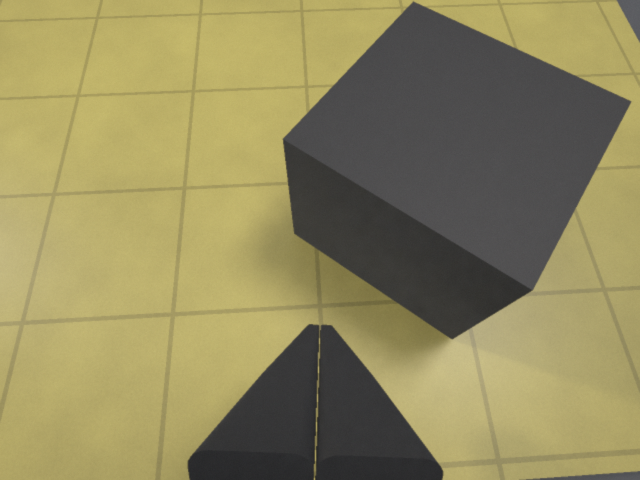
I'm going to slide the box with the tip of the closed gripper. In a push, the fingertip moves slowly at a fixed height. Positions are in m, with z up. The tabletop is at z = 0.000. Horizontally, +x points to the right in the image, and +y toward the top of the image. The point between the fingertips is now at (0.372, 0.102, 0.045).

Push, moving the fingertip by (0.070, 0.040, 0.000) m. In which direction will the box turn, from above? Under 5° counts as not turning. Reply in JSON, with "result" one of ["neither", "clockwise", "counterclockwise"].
{"result": "counterclockwise"}

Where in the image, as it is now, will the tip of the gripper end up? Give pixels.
(538, 214)

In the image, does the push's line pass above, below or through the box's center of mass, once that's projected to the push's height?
Below it
